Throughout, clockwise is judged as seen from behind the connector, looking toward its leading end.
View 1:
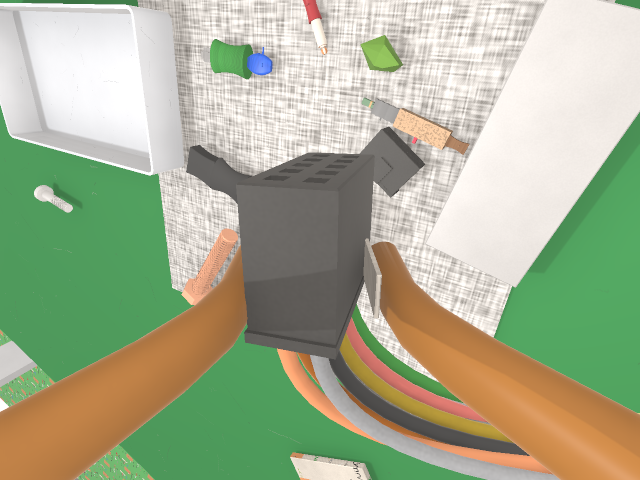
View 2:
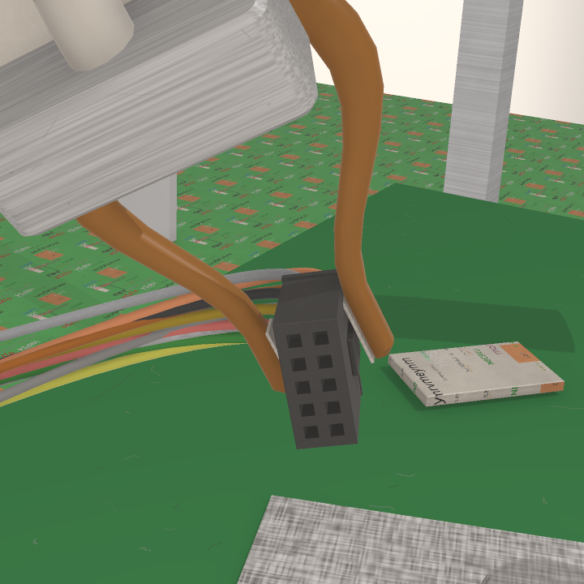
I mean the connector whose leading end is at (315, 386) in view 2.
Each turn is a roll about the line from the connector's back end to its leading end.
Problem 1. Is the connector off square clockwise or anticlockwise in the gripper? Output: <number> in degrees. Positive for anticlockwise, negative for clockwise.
16
